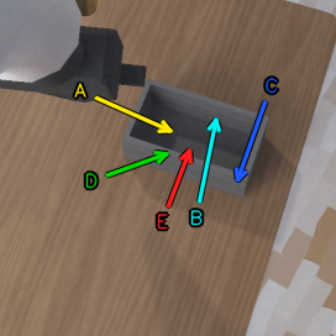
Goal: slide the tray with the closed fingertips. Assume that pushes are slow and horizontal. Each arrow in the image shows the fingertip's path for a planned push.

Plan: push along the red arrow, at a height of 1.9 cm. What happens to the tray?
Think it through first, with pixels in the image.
The push goes from [168, 206] to [189, 150].
In the image, it goes mostly up.
The center of mass is at [195, 139].
The push's line passes through the center of mass.
Pushing up, through the center of mass, slides it with almost no turn.
Answer: It slides along with almost no turn.
